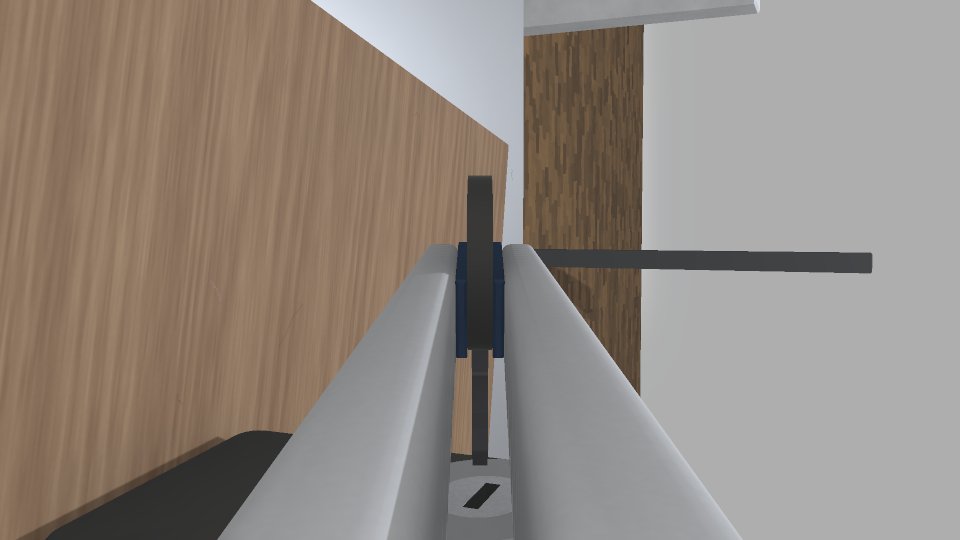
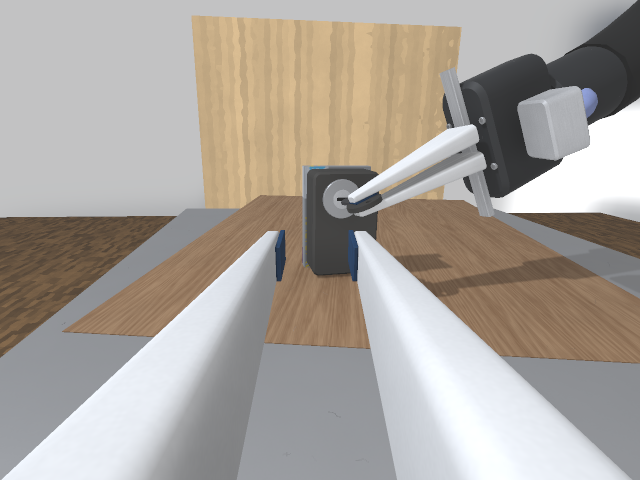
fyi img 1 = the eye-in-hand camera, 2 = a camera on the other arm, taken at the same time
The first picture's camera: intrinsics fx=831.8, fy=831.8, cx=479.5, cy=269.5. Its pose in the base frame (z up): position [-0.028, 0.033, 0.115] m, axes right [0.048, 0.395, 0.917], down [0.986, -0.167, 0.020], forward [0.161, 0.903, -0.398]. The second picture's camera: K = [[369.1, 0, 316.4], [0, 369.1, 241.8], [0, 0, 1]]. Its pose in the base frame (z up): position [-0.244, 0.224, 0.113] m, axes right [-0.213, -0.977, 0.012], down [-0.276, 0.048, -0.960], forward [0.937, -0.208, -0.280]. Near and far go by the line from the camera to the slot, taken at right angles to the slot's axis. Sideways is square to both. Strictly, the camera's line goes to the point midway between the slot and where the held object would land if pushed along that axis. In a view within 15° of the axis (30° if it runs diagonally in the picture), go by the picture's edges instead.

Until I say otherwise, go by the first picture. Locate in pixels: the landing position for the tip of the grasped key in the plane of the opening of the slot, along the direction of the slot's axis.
[481, 495]
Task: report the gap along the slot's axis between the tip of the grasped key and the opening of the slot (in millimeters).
5.7
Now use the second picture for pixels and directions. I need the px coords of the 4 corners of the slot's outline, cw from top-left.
[336, 197], [348, 197], [348, 200], [336, 201]
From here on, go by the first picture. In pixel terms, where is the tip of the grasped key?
[480, 460]
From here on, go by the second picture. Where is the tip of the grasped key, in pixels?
[344, 200]
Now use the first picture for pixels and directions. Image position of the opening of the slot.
[482, 495]
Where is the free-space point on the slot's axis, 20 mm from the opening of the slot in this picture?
[475, 370]
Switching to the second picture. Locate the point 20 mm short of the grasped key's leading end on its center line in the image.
[356, 202]
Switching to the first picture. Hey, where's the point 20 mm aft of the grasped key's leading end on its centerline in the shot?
[480, 341]
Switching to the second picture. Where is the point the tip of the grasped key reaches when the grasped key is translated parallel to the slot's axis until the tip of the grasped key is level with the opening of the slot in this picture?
[342, 199]
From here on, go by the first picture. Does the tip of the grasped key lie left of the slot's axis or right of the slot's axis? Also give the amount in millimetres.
0.0 mm
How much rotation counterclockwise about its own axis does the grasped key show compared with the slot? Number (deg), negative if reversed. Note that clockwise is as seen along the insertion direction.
23
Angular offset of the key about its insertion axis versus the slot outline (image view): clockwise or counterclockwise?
counterclockwise
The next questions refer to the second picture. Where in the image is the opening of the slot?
[342, 199]
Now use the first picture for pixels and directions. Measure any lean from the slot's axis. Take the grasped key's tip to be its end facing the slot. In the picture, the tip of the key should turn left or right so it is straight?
right
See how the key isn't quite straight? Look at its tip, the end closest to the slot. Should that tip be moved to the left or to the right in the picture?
Right
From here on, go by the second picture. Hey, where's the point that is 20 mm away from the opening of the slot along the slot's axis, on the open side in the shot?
[350, 203]
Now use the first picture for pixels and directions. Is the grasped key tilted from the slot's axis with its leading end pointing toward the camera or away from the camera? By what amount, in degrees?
10° away
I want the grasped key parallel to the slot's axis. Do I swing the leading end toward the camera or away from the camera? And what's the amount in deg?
10° toward
